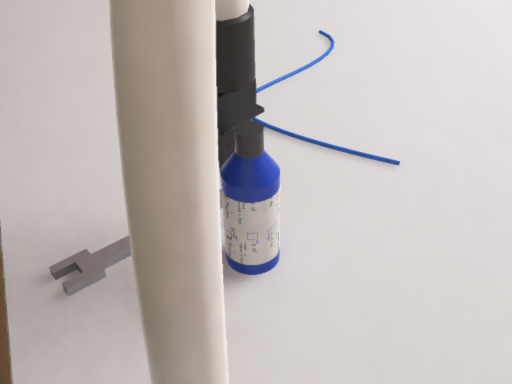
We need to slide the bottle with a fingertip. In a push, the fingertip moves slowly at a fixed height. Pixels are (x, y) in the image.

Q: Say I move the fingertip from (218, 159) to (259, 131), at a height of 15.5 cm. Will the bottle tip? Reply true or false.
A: true
